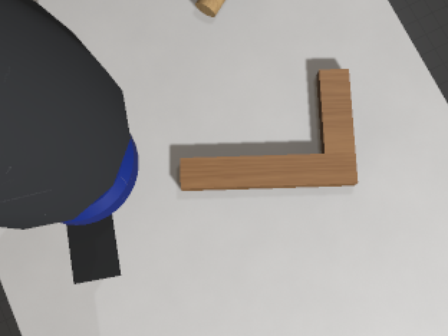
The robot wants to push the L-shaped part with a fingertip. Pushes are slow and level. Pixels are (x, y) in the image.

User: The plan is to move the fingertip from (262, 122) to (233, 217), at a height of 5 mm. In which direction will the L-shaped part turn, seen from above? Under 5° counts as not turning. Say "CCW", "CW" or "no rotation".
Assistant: CCW
